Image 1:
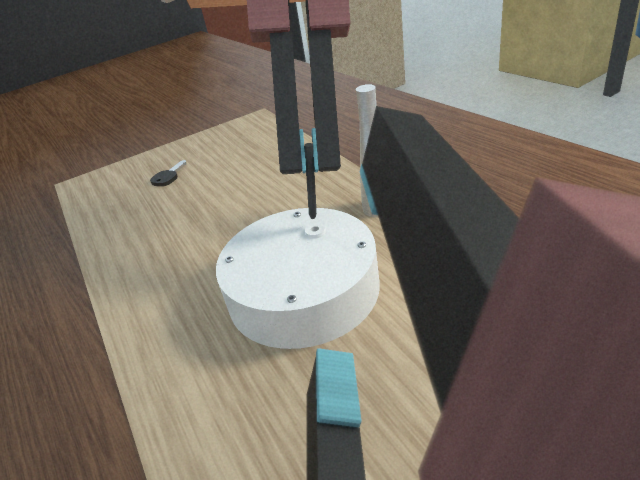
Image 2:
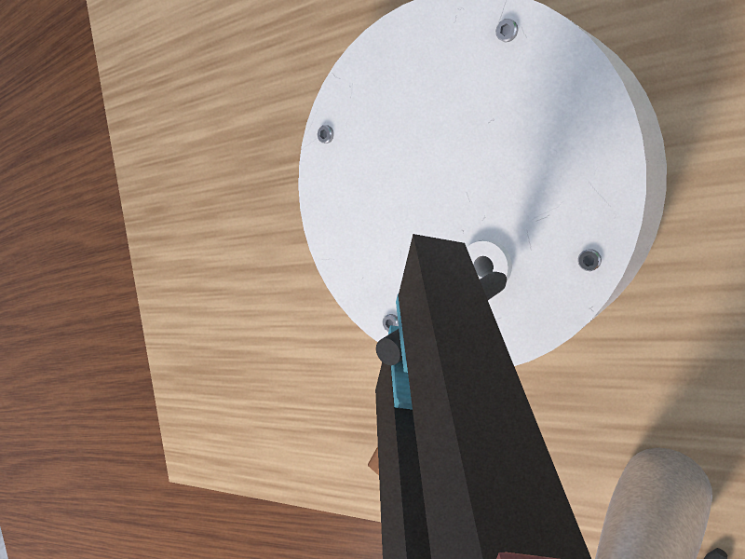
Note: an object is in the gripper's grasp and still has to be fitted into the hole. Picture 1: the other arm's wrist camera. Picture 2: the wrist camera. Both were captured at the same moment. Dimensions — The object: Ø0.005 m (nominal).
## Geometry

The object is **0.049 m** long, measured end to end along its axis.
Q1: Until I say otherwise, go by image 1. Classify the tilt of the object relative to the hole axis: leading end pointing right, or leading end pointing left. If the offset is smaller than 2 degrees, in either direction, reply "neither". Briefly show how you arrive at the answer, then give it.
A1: Leading end at (312, 217)
30 mm back along its center line: (310, 174)
If it were straight, that would be at (304, 175)
The difference has a component of 5.7 px right
At about 1.72 px/mm, that's 5.7 / 1.72 = 3.3 mm
Its tail end leans asin(3.3 / 30) = 6° that way, so its leading end points left
Final answer: left
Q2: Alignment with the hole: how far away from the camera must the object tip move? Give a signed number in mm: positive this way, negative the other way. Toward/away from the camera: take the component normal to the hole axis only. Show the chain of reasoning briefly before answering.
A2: Image 1: leading end at (312, 217), hole at (314, 228)
Image 2: leading end at (500, 278), hole at (483, 266)
Let g be the gap along the axis, d the offset away from image 1's camera, and s the offset to the right in image 1
s ≈ 0.1 mm
In image 1 it looks 6.9 mm out along the axis: 0.82 g + 0.57 d = 6.9
In image 2 it looks -2.9 mm out along the axis: 0.41 g - 0.72 d + 0.57 s = -2.9
Solving: g = 4.0 mm, d = 6.4 mm
Final answer: -6.4
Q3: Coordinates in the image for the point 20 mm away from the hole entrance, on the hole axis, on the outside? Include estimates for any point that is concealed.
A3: (309, 201)
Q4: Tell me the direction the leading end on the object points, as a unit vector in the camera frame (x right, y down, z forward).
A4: [0.04, 0.81, 0.59]
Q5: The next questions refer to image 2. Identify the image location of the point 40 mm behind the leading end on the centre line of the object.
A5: (414, 334)
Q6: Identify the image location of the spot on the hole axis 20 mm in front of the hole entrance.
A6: (447, 279)
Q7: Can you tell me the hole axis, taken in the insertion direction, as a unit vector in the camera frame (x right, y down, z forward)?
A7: [0.54, -0.16, 0.83]
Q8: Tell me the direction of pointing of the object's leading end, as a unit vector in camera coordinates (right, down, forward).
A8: [0.56, -0.26, 0.79]
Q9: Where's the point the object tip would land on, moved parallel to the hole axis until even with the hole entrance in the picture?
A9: (507, 276)
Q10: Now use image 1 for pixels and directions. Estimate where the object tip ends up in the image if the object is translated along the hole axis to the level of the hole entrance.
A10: (313, 223)
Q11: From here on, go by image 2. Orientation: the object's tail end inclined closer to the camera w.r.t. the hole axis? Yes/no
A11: no
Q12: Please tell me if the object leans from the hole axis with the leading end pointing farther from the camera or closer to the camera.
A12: closer
